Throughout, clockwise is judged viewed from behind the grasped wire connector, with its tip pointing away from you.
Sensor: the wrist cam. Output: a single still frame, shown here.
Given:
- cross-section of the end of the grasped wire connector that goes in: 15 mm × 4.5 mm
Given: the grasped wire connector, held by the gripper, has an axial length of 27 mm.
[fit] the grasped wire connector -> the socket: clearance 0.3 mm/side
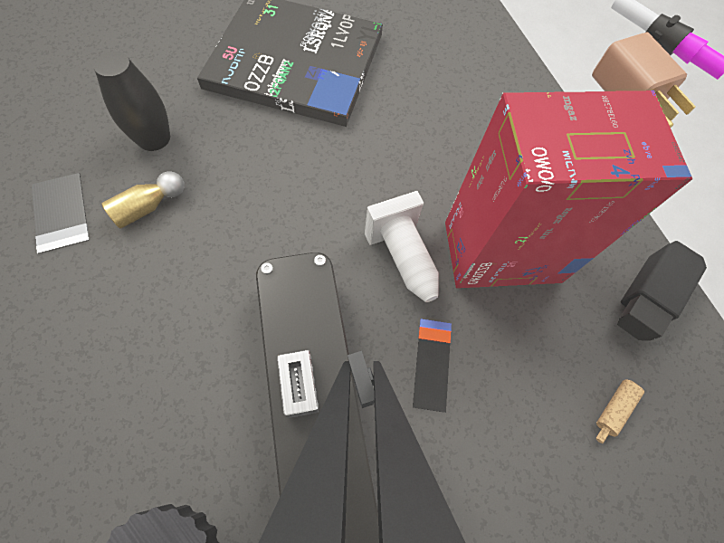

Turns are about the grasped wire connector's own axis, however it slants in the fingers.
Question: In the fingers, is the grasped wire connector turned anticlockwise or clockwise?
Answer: Anticlockwise
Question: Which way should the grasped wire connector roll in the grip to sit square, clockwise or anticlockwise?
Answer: Clockwise
